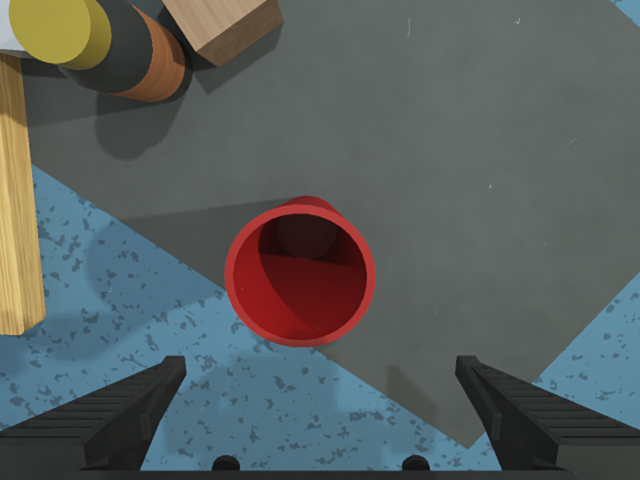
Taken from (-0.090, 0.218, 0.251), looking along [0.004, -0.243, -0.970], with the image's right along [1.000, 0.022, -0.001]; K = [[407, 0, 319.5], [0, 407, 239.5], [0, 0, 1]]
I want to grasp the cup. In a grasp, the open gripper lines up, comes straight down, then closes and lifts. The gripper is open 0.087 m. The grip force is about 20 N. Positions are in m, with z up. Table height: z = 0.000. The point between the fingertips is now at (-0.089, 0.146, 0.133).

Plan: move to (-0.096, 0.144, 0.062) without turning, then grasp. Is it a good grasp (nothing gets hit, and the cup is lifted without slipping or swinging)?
Yes
